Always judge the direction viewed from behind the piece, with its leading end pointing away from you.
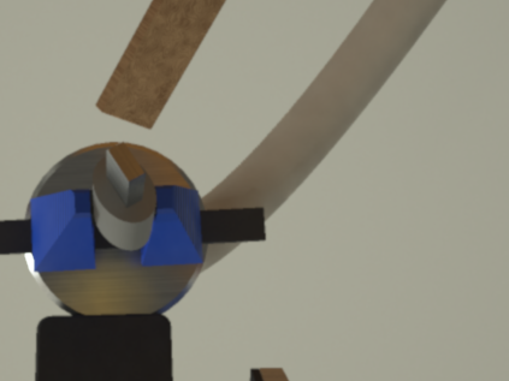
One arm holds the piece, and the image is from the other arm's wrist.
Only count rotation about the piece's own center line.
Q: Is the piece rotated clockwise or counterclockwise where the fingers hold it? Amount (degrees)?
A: 28° clockwise
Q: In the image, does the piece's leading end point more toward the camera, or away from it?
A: toward
